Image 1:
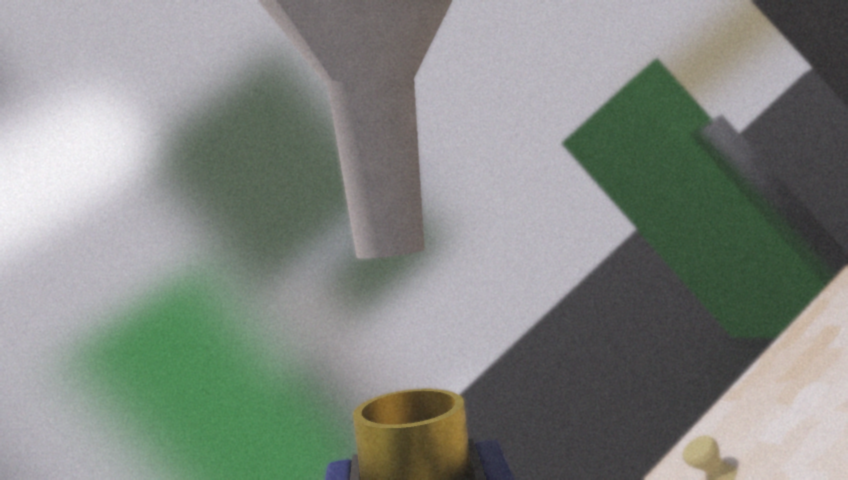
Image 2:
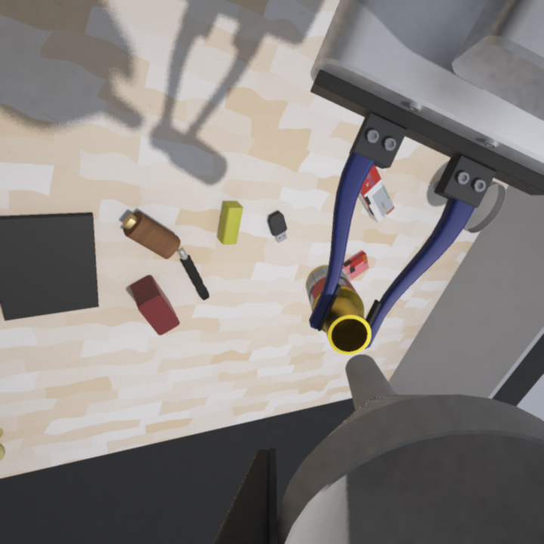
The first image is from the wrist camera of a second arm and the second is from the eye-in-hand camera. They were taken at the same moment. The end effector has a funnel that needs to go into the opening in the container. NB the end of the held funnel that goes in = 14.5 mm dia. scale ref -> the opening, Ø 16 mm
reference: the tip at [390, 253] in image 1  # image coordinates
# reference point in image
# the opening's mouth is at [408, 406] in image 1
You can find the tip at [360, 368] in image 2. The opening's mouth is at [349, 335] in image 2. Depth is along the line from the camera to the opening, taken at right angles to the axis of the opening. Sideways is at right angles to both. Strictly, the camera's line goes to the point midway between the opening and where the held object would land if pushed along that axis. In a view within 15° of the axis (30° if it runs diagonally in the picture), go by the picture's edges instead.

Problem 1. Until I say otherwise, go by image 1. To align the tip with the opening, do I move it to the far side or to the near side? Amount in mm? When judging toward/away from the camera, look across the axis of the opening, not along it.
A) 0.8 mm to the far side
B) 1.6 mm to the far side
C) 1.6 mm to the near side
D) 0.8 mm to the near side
C
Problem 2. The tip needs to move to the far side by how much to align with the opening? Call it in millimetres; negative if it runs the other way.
-1.6
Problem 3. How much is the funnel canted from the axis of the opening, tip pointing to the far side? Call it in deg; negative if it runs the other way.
0.0
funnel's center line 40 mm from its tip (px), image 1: [363, 14]
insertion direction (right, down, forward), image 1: [0.11, 0.99, 0.06]
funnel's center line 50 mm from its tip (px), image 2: [404, 468]
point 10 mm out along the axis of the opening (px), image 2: [354, 345]
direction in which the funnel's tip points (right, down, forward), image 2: [0.00, -0.27, 0.96]
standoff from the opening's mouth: 26.0 mm
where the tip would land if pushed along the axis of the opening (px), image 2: [347, 338]
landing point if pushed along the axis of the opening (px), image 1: [407, 403]
